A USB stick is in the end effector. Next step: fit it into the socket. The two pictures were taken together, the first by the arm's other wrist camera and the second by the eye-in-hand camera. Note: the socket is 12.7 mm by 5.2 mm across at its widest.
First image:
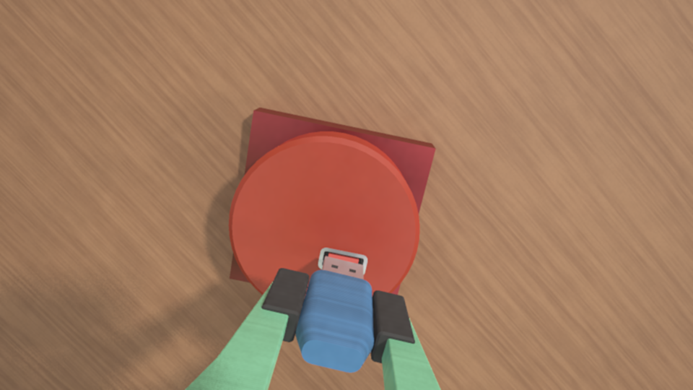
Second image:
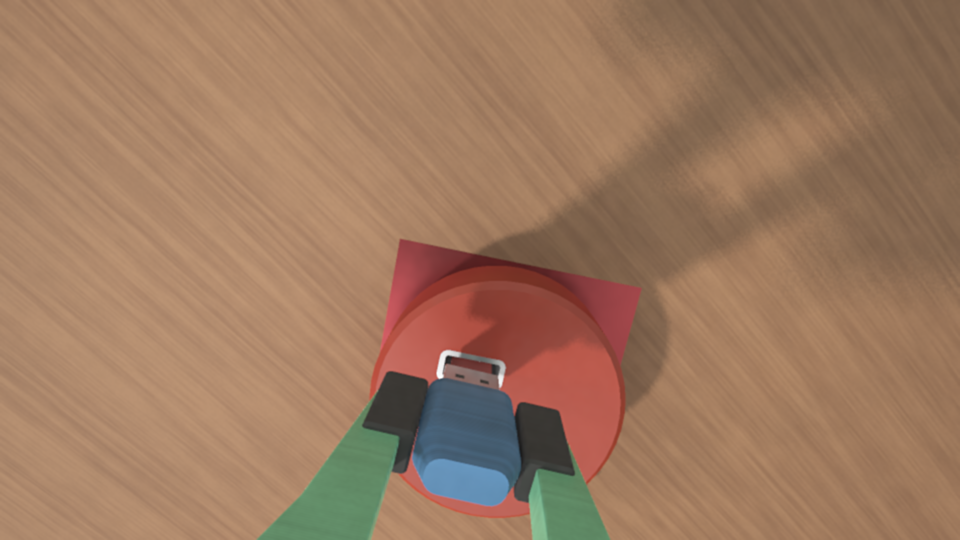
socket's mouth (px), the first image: (342, 262)
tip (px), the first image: (342, 266)
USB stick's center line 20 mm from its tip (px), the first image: (338, 301)
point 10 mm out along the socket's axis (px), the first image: (341, 276)
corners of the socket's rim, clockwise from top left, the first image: (324, 250), (364, 258), (360, 273), (321, 265)
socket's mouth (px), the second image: (471, 370)
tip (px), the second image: (469, 378)
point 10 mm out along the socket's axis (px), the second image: (469, 389)
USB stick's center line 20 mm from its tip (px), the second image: (468, 419)
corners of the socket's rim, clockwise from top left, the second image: (445, 354), (501, 365), (496, 386), (441, 375)
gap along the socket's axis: 4.0 mm
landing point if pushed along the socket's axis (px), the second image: (470, 371)
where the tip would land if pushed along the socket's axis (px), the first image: (343, 261)
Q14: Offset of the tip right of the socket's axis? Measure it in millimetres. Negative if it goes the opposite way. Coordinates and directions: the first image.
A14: 0.1
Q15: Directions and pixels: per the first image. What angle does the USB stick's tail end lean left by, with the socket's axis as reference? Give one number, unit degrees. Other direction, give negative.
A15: 0.8
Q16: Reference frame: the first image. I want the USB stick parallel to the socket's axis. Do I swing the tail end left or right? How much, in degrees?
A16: 0.8 degrees right
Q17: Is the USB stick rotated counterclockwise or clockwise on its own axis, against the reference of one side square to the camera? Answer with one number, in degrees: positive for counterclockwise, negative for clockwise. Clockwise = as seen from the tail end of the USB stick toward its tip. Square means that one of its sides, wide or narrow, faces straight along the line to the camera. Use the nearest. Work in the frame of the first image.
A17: -7.5
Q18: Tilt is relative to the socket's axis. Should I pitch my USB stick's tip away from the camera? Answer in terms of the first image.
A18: Yes.
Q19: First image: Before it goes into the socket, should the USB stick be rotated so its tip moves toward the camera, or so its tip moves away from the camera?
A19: It should be rotated so its tip moves away from the camera.
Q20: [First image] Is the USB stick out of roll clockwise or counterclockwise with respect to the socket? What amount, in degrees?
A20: 2.1 degrees clockwise
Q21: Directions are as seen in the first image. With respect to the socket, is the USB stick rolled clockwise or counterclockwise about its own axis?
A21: clockwise
